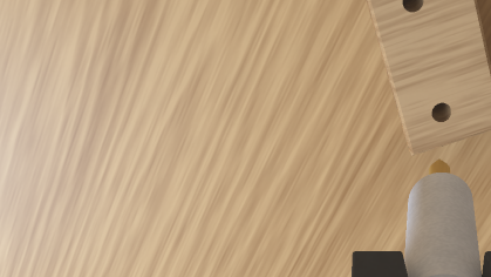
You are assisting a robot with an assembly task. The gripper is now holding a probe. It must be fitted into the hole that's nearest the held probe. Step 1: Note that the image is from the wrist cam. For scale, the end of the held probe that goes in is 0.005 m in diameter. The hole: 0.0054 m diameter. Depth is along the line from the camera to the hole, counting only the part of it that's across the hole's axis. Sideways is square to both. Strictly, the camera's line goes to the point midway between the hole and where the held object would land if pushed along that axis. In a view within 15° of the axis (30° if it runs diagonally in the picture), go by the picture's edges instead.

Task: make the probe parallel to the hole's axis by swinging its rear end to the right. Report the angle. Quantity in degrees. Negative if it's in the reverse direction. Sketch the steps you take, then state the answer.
Tip at (439, 160)
50 mm back along its center line: (441, 253)
If it were straight, that would be at (479, 252)
The difference has a component of 33.9 px to the left
At about 5.54 px/mm, that's 33.9 / 5.54 = 6.1 mm
Its rear end leans asin(6.1 / 50) = 7° that way, so its tip points to the right
Final answer: 7
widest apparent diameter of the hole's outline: 20 px
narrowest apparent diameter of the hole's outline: 19 px
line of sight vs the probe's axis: 20 deg
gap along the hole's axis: 32.1 mm
